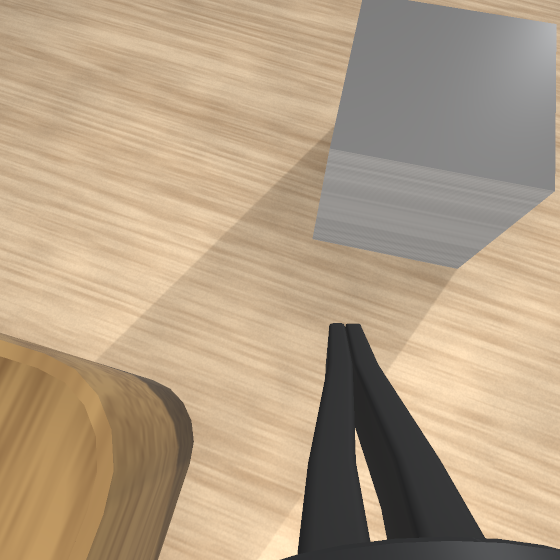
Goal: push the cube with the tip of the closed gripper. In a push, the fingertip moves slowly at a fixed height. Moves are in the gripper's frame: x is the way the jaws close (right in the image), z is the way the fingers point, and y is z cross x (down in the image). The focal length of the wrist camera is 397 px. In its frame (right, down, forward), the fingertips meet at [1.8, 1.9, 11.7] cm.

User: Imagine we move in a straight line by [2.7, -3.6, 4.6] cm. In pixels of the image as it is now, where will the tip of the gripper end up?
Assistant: [414, 172]

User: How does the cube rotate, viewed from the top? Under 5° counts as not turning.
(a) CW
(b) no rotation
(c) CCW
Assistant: b
